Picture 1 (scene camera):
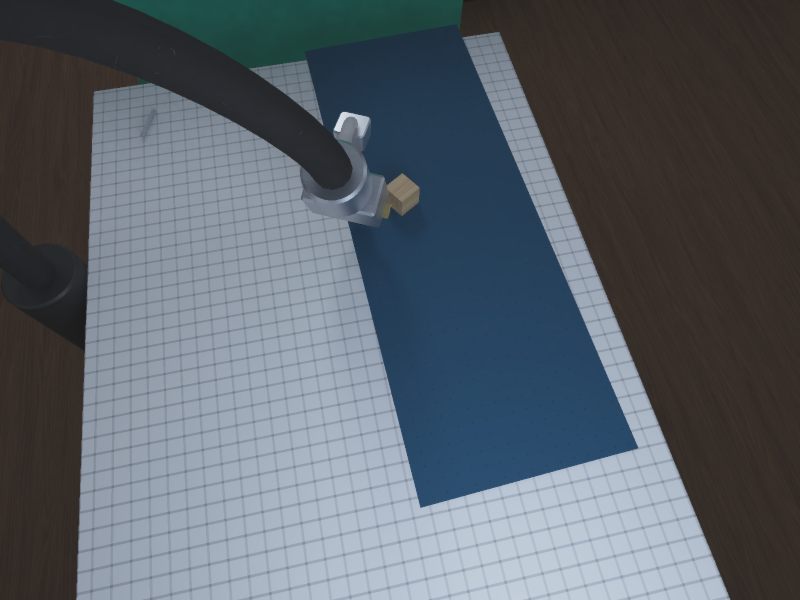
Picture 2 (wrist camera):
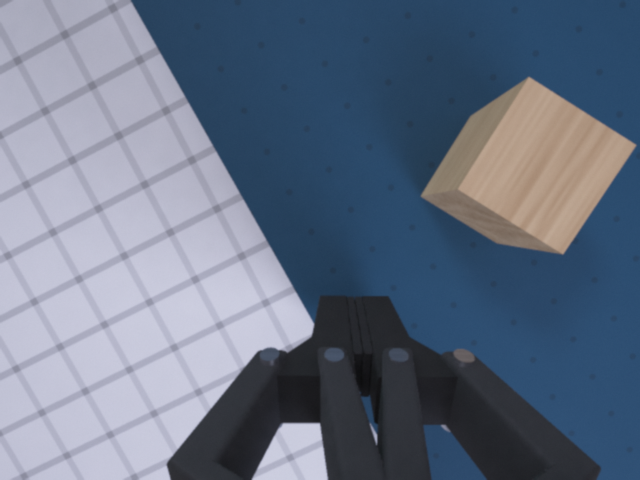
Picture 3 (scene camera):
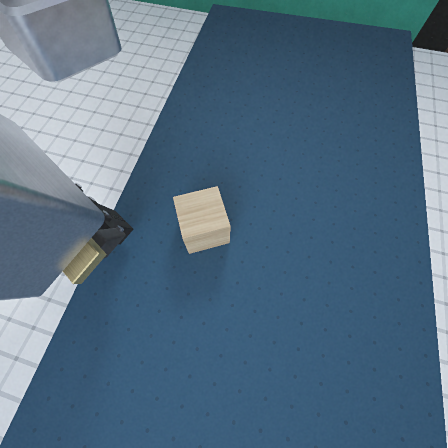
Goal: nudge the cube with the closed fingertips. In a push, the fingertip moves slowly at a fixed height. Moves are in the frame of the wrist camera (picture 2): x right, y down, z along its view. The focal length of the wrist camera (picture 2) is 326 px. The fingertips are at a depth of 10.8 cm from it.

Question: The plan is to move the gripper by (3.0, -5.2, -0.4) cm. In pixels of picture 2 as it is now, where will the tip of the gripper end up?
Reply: (449, 154)

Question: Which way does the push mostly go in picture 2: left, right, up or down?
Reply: up

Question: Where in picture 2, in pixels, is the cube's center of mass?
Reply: (510, 175)

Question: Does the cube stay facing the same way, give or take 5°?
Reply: No.

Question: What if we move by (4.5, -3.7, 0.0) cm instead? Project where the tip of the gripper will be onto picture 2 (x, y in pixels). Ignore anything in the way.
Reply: (489, 203)

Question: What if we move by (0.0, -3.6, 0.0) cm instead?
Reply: (353, 205)
